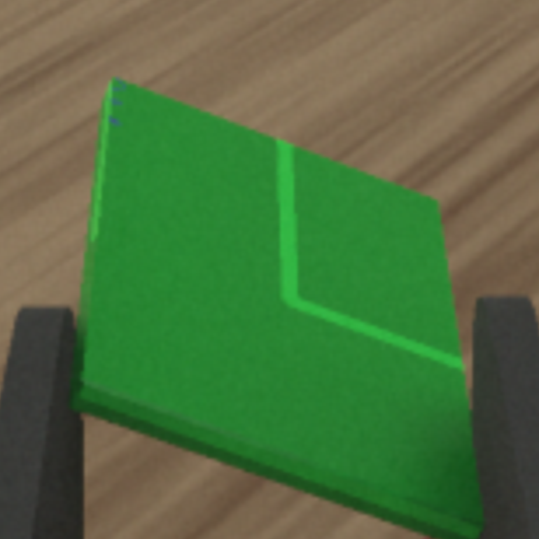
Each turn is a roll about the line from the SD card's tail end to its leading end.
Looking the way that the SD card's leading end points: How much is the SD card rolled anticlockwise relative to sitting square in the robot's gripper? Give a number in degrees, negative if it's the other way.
-25
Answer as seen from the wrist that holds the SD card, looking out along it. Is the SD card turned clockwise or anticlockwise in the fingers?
clockwise
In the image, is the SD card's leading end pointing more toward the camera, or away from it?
away
